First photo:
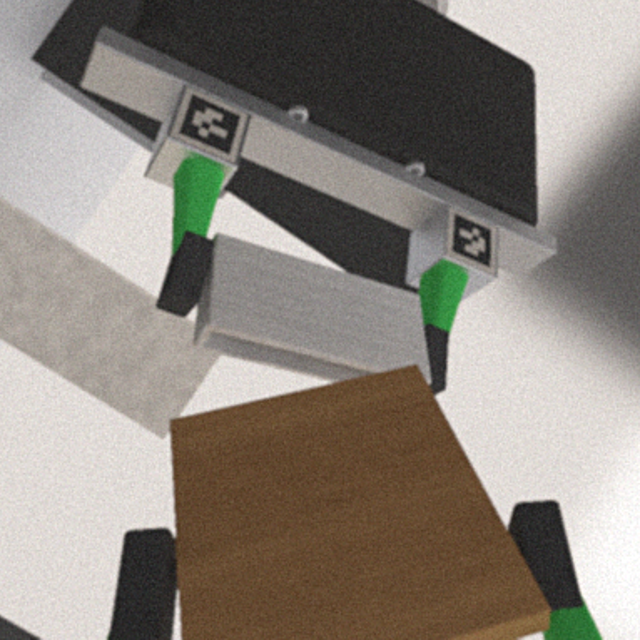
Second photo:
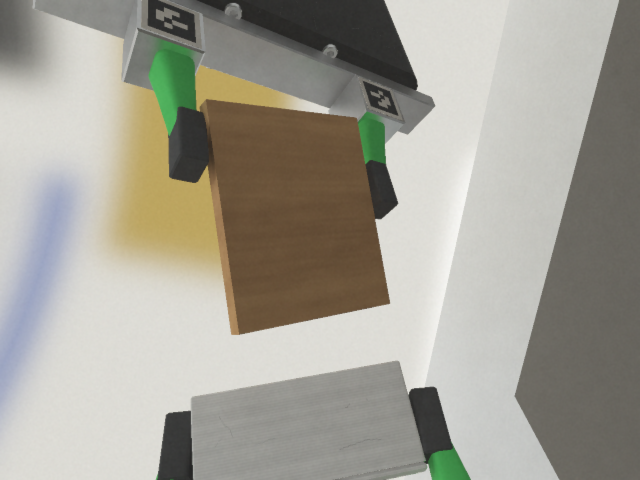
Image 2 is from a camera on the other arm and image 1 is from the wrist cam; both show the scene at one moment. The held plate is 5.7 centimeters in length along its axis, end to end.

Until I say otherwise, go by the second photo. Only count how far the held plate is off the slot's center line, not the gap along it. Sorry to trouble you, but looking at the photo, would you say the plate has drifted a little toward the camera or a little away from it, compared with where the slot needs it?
toward
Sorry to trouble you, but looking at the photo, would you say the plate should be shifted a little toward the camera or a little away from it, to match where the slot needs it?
away
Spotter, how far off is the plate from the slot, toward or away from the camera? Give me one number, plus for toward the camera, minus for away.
+6 mm
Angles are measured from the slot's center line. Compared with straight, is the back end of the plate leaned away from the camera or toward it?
Toward the camera
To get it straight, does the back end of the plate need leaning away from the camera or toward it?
Away from the camera
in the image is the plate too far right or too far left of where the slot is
too far right
